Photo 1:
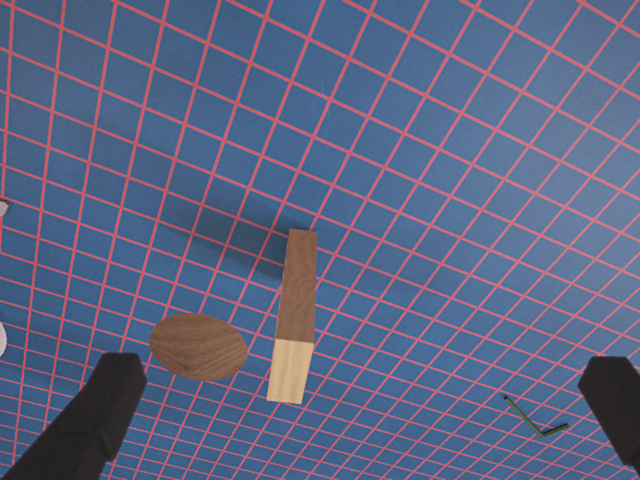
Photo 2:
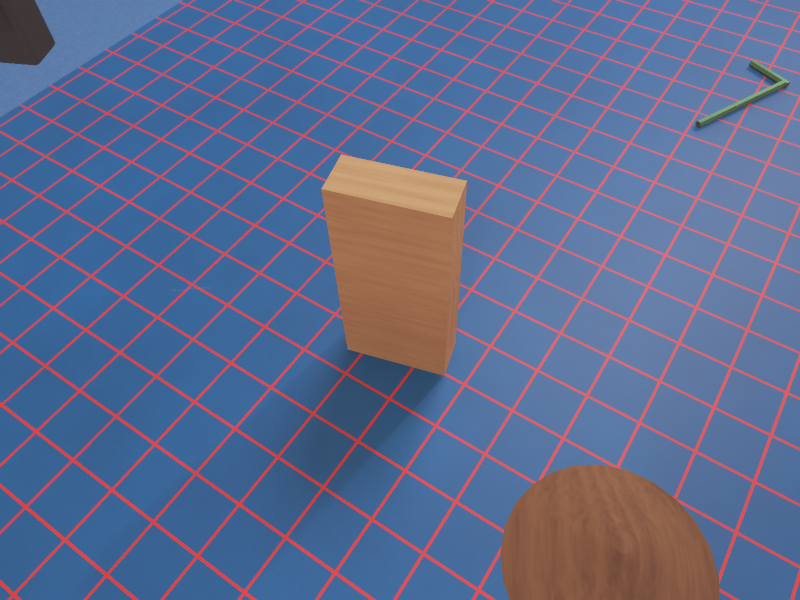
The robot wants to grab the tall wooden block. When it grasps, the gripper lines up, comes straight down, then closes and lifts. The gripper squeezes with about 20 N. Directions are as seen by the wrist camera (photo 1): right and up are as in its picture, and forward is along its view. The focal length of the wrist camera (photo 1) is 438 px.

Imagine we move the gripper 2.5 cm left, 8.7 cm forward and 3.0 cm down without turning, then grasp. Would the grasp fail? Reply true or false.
true

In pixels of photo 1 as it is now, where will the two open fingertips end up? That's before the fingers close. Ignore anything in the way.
(166, 378) and (408, 380)
